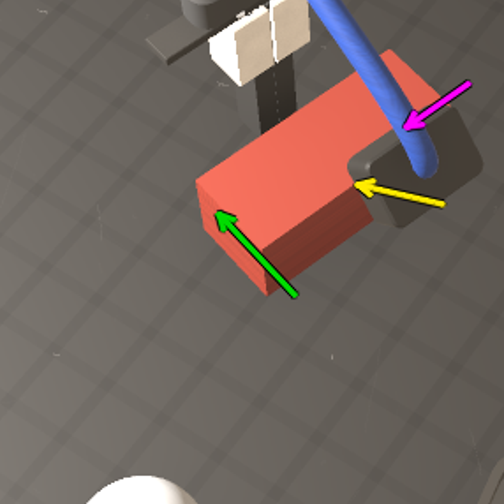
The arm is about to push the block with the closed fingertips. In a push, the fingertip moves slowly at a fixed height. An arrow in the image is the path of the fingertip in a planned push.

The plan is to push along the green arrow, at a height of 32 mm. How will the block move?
It slides, and turns clockwise by about 30° (seen from above).
